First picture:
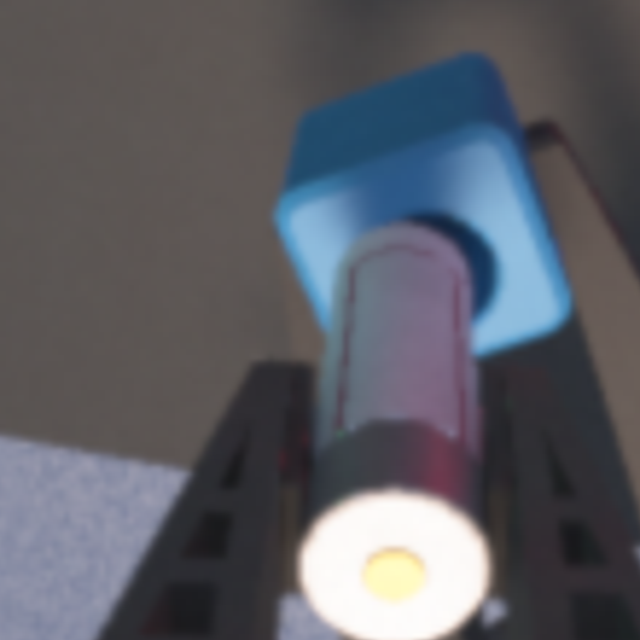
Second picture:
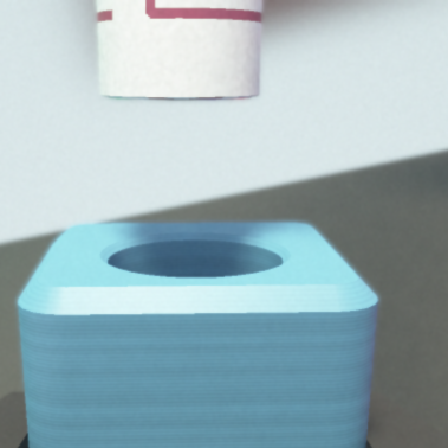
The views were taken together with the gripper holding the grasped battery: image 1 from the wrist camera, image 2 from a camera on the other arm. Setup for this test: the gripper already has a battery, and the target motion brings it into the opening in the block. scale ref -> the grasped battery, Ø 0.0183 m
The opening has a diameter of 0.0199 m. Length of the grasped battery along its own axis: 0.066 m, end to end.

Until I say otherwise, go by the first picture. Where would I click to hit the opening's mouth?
(430, 277)
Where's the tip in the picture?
(401, 286)
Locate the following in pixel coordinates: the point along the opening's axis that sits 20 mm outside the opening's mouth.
(431, 339)
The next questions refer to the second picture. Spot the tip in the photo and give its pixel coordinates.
(180, 97)
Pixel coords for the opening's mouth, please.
(195, 252)
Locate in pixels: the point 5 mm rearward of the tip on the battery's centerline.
(179, 51)
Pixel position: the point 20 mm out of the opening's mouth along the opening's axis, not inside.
(195, 65)
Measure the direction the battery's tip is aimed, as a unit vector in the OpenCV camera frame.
[0.00, 0.95, 0.32]
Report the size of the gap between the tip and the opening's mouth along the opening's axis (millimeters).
16
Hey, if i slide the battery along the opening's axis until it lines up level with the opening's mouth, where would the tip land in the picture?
(180, 238)
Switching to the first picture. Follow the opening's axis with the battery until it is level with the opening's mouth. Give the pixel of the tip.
(402, 238)
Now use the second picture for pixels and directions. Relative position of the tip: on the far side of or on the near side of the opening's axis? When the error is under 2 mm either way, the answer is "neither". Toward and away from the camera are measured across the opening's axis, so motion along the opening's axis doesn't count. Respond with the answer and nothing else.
Far side
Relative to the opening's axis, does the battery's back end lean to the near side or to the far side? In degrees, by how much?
0.0°
